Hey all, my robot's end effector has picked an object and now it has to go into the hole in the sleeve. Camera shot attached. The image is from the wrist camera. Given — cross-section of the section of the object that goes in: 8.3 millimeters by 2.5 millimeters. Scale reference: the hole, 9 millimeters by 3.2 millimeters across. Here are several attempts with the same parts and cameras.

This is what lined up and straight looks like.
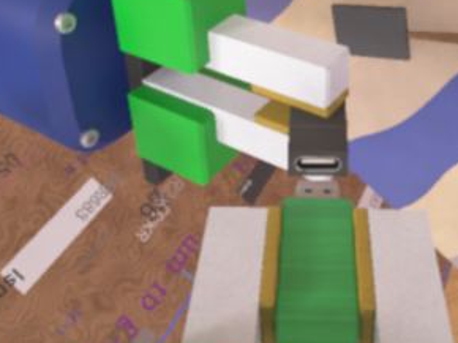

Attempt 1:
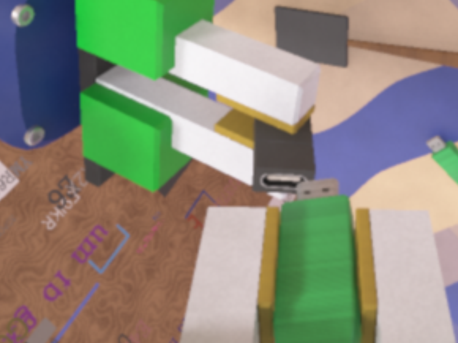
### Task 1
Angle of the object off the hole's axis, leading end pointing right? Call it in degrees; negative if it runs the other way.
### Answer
4
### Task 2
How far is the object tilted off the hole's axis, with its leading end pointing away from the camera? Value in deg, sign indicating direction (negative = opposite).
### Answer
1
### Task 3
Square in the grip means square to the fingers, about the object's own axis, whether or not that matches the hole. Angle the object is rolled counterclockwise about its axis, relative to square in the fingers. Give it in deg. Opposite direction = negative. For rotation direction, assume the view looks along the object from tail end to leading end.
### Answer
11

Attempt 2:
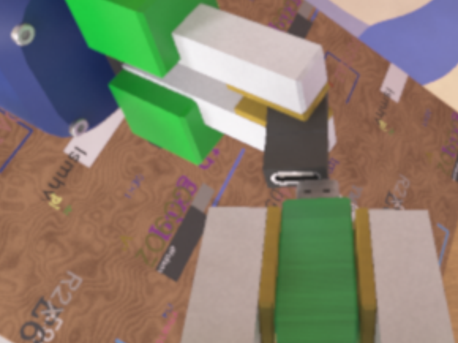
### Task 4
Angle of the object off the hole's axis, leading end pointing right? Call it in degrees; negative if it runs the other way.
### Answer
0
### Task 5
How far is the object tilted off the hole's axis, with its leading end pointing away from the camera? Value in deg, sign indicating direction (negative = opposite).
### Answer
16
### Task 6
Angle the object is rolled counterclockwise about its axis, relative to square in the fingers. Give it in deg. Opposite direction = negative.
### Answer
5

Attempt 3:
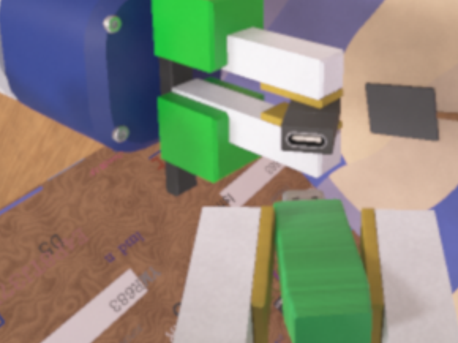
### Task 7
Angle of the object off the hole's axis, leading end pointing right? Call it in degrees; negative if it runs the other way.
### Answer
-14
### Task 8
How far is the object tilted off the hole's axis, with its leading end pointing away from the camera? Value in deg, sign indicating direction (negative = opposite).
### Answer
5
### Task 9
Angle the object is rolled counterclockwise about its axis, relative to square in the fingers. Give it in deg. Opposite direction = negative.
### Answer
-1

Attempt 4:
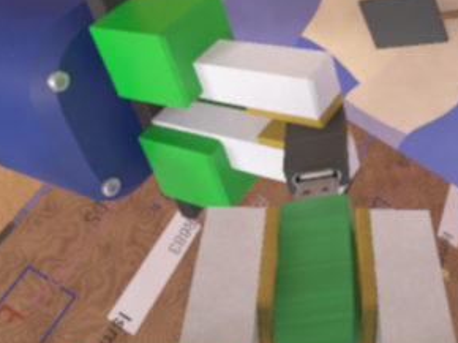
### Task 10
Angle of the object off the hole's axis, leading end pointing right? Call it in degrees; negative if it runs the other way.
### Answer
0
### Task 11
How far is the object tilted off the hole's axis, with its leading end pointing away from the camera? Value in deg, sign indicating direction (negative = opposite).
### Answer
0
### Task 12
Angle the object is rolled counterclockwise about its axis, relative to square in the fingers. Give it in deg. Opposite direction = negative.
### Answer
13

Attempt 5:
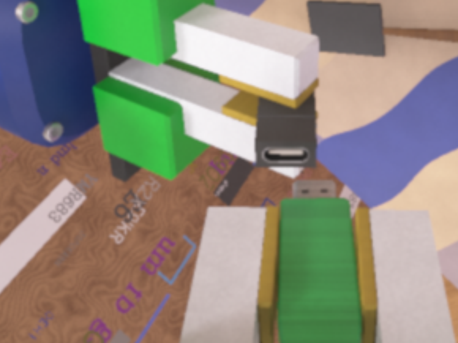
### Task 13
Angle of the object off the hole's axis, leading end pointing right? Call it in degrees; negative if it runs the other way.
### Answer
0
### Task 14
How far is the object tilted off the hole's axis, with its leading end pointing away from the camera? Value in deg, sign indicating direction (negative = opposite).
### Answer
0
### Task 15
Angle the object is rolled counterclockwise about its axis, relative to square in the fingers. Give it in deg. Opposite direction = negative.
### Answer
0

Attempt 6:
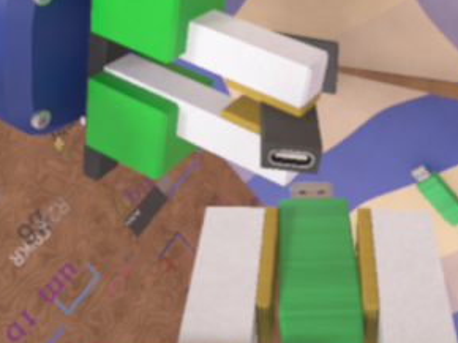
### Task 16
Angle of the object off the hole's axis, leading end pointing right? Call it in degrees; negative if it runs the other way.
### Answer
2
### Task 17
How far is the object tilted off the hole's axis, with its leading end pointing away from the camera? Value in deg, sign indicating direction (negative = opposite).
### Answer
-1
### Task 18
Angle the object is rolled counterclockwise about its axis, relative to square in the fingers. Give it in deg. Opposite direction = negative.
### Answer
0

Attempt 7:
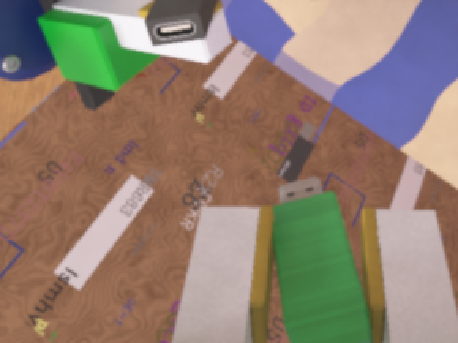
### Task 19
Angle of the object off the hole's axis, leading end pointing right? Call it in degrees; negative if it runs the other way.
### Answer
-9
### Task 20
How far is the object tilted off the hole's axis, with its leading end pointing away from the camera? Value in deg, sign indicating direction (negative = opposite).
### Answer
3
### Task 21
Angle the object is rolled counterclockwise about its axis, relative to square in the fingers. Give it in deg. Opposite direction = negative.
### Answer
11
